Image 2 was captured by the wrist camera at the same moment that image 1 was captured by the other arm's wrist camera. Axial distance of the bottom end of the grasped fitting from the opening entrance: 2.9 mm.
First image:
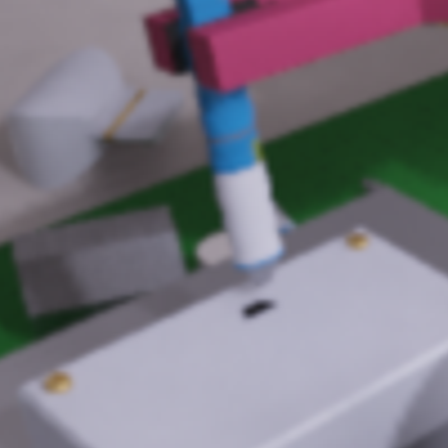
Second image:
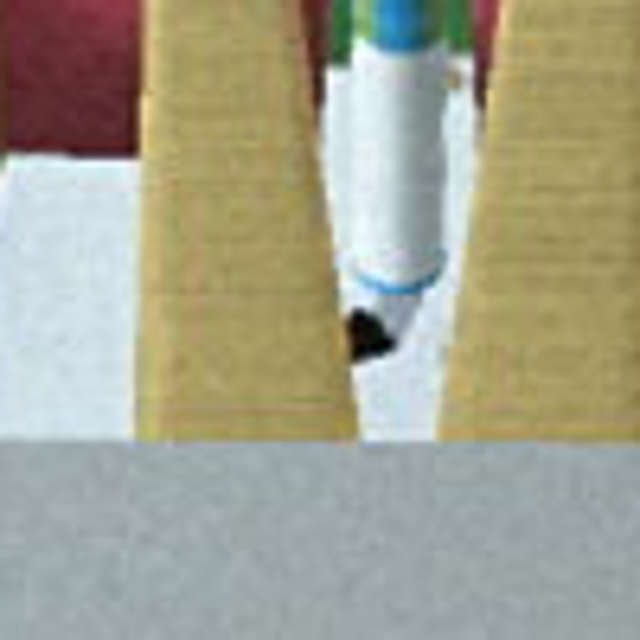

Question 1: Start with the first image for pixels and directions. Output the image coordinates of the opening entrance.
(256, 308)
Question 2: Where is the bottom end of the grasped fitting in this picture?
(263, 283)
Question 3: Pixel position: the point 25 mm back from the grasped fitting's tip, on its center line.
(237, 166)
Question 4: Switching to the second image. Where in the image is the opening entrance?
(372, 334)
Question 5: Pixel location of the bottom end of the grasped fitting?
(398, 326)
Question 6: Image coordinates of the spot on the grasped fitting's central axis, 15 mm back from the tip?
(399, 149)
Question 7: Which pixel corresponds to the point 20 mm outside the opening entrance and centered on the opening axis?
(343, 103)
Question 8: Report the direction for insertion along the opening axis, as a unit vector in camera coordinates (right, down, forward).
[0.11, 0.94, 0.32]
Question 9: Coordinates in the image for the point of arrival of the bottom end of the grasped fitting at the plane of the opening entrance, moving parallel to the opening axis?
(402, 360)
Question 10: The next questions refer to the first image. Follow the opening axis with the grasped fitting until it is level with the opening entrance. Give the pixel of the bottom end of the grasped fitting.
(265, 295)
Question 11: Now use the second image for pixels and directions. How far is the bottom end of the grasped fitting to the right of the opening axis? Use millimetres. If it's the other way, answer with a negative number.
2.0
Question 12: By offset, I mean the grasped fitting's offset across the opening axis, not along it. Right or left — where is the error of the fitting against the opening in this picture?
Right
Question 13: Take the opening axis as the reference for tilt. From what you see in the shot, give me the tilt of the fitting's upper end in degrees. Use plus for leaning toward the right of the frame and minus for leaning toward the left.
6°
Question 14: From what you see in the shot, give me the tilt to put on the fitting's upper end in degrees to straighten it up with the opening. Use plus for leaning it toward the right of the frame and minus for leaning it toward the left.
-6°
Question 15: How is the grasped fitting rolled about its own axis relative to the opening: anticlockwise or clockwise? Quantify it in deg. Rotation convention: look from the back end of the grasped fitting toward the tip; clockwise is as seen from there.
Hard to tell from this view: somewhere between 25° clockwise and 4° anticlockwise. I'd look again from closer, or from another side.
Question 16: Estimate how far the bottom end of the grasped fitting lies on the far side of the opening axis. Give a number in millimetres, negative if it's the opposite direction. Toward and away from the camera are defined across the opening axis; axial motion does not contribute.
-3.9
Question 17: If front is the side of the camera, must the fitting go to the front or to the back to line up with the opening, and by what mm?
To the back, 3.9 mm.
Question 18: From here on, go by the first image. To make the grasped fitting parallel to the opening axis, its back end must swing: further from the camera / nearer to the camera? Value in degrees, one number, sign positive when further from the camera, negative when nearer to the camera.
-5
